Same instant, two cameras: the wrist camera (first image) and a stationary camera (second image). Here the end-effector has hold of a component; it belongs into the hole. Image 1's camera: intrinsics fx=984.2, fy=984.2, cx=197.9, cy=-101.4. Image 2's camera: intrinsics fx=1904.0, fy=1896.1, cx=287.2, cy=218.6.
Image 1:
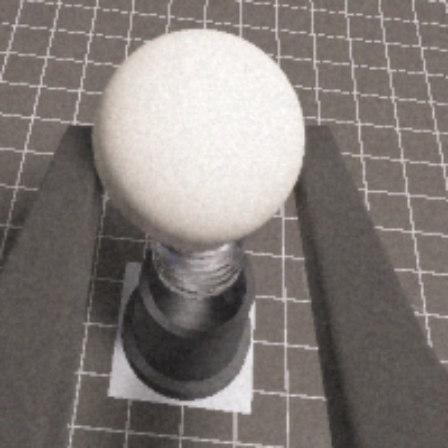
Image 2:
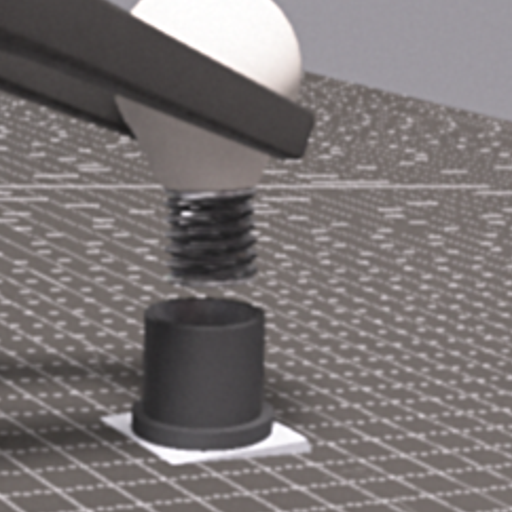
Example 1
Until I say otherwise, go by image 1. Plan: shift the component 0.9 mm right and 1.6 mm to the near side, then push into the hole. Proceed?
Not yet. Tilt the component's rear end 6.5° right, pivoting on its leading end. Then make that move, and guide it straight in.
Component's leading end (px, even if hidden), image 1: [198, 257]
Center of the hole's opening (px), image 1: [197, 281]
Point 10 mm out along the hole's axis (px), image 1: [204, 254]
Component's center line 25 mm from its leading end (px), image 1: [198, 179]
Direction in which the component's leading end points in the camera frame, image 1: [0.00, 0.75, 0.66]
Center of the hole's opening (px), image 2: [205, 312]
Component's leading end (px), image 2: [212, 280]
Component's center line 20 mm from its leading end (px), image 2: [209, 168]
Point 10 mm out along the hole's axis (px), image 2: [206, 258]
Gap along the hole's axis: 5.6 mm
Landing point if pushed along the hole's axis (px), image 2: [211, 310]
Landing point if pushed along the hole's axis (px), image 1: [195, 272]

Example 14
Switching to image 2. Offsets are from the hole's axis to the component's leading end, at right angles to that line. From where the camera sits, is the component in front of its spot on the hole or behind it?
behind

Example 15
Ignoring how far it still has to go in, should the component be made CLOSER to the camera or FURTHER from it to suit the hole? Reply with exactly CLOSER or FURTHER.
CLOSER

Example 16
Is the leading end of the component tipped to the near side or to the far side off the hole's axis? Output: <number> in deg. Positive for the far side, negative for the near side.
-5.8

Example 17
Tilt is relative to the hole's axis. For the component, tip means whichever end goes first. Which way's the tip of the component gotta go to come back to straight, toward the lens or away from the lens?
Away
